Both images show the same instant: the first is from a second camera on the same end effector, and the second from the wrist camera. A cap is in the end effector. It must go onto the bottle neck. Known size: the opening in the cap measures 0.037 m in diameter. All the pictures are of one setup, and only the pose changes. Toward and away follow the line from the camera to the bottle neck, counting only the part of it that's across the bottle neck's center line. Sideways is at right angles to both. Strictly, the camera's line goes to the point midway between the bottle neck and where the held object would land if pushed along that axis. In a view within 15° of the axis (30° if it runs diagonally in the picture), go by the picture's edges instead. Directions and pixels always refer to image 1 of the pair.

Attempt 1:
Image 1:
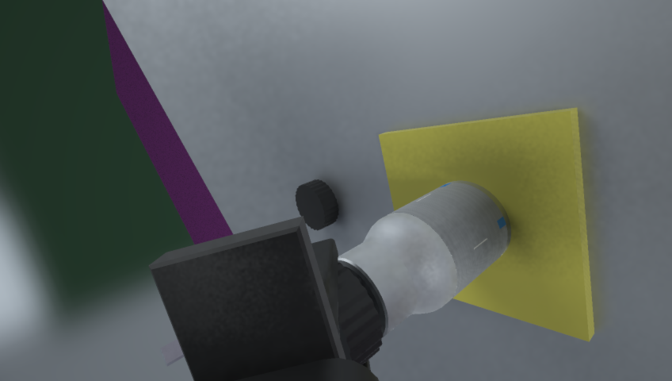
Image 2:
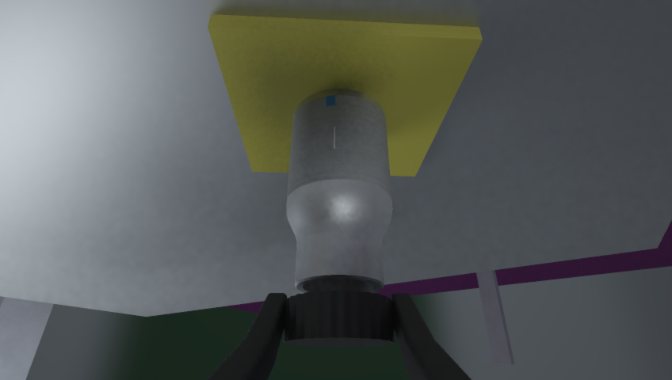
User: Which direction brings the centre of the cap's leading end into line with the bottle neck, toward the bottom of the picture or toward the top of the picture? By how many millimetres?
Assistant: down, 0.1 mm
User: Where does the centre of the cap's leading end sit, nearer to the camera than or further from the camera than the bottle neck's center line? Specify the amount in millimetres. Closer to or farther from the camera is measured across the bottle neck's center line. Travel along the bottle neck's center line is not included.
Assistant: nearer, 0.1 mm
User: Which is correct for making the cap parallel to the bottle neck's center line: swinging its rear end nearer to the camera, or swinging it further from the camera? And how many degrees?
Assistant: 0°
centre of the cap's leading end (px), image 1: [343, 306]
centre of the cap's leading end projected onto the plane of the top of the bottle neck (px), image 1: [353, 299]

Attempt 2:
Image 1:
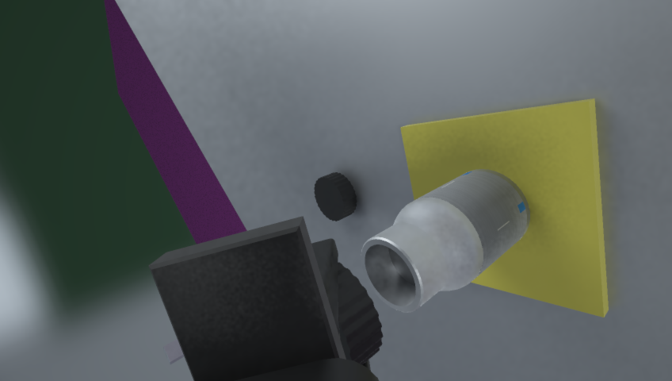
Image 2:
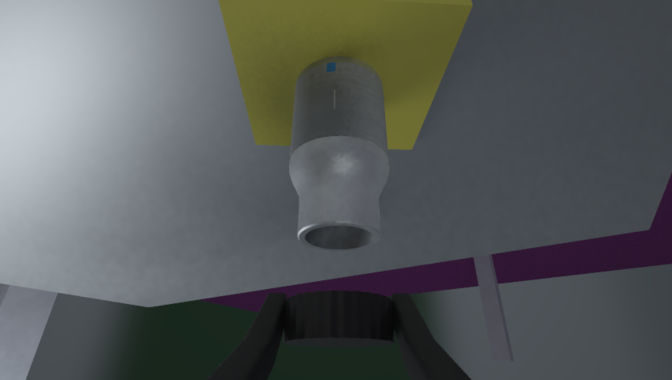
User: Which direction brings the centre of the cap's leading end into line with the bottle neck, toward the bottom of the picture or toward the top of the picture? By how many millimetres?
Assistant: 0.0 mm
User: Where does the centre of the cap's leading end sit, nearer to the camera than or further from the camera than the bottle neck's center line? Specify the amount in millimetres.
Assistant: 0.0 mm
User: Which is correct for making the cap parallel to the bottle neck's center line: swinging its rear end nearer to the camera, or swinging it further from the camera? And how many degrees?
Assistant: 0°
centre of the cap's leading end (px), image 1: [343, 306]
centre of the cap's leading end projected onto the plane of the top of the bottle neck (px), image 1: [388, 275]

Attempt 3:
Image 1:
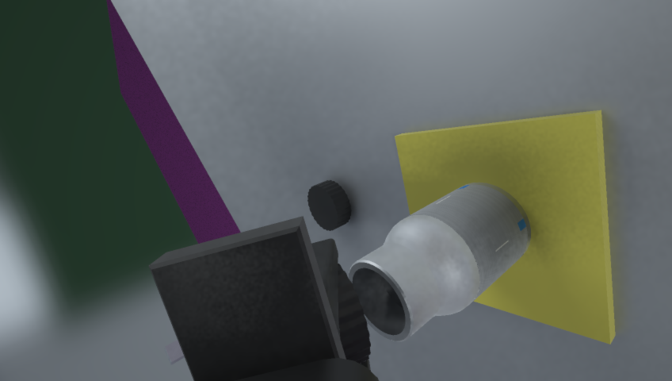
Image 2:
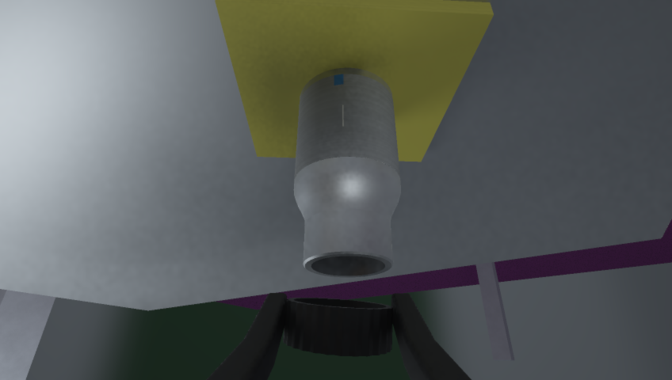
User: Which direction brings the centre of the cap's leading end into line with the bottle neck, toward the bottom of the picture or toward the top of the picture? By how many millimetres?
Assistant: down, 5.4 mm
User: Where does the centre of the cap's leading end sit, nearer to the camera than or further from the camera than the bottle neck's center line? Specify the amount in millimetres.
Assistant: further, 2.2 mm
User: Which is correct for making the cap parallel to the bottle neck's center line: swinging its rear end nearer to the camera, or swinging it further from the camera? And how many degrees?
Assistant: nearer, 10°
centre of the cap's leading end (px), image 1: [343, 307]
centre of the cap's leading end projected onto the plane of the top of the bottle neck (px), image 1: [367, 291]

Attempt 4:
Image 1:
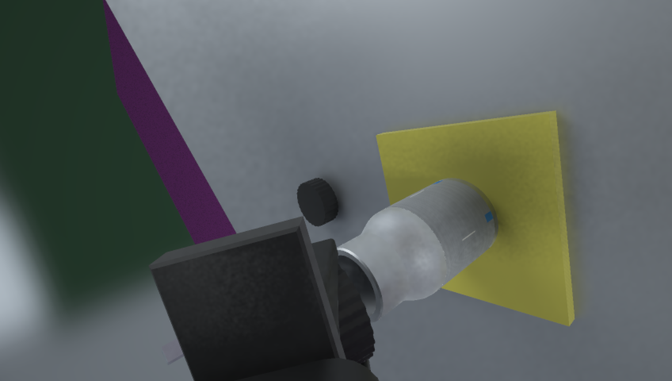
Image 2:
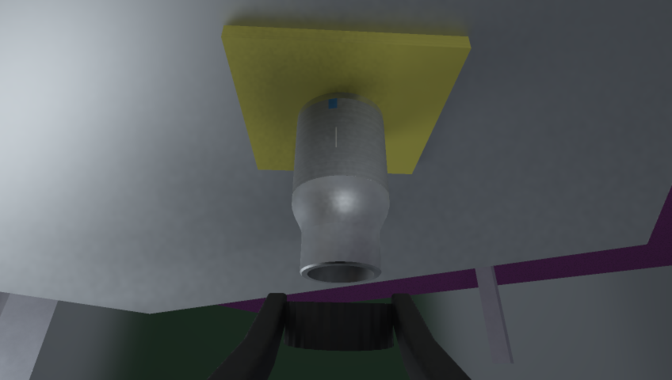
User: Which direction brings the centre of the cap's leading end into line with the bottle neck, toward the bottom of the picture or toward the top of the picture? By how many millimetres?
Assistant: up, 5.3 mm
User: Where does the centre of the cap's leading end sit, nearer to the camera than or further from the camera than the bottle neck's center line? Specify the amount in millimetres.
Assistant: nearer, 10.0 mm
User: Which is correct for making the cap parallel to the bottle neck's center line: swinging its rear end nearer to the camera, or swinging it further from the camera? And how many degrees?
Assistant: nearer, 8°
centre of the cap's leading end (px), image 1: [343, 306]
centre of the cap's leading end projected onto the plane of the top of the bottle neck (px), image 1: [368, 289]
